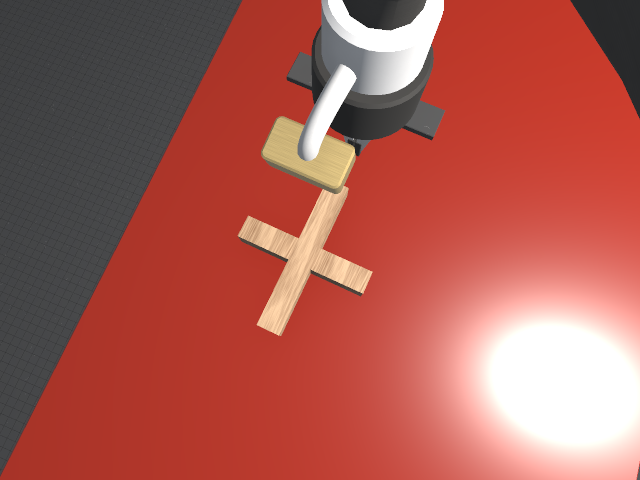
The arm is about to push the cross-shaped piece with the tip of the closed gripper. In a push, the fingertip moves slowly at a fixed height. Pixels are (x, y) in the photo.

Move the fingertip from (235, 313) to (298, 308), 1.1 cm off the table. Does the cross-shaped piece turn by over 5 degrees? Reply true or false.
true
